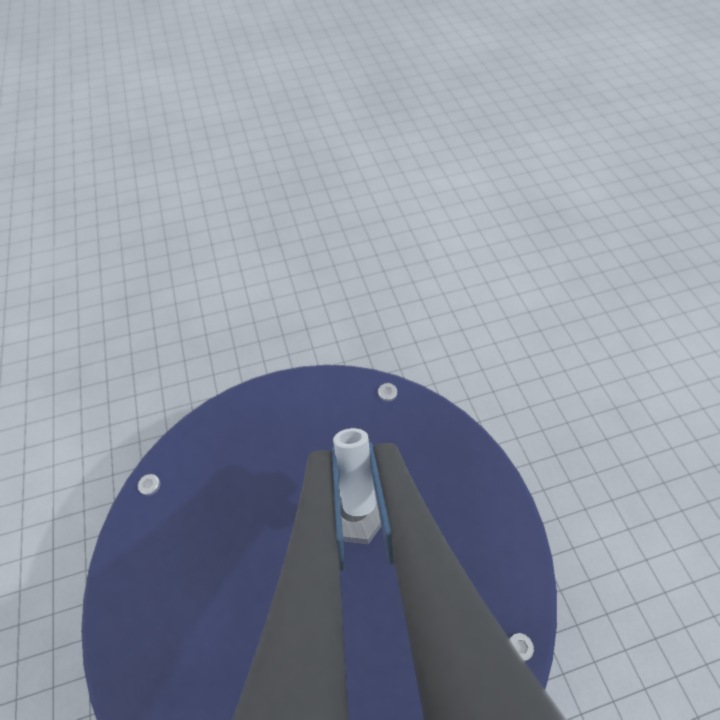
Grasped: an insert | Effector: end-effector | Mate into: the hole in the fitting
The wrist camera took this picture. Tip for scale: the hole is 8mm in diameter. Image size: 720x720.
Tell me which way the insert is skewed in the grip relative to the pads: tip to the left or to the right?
Right
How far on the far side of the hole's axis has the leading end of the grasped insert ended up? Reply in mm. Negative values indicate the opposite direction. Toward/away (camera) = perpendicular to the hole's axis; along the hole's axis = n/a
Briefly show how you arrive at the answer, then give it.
Tip at [359, 505], hole at [353, 505]
Gap along the axis ≈ 13.5 mm
Pushed straight in, it lands at [360, 521]
Its miss has a component of 17.2 px nearer to the camera
Scale that way ≈ 4.03 px/mm
Offset = 17.2 / 4.03 = 4.3 mm
Final answer: -4.3
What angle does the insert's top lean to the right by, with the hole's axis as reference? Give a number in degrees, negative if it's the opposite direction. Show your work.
Tip at [359, 505]
10 mm back along its center line: [354, 468]
If it were straight, that would be at [358, 490]
The difference has a component of 2.1 px to the left
At about 4.73 px/mm, that's 2.1 / 4.73 = 0.4 mm
Its top leans asin(0.4 / 10) = 2° that way, so its tip points to the right
Final answer: -2
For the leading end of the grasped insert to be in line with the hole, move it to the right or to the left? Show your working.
Tip at [359, 505], hole at [353, 505]
Gap along the axis ≈ 13.5 mm
Pushed straight in, it lands at [360, 521]
Its miss has a component of 5.5 px to the right
Scale that way ≈ 4.05 px/mm
Offset = 5.5 / 4.05 = 1.4 mm
Final answer: Left
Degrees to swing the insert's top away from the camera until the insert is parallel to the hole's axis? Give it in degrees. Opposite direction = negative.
-33
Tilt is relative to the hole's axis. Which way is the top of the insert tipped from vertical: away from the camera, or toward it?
away
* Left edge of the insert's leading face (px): [343, 506]
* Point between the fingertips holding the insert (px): [353, 456]
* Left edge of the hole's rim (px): [337, 506]
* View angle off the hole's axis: 17°
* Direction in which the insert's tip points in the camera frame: [0.10, 0.90, 0.42]
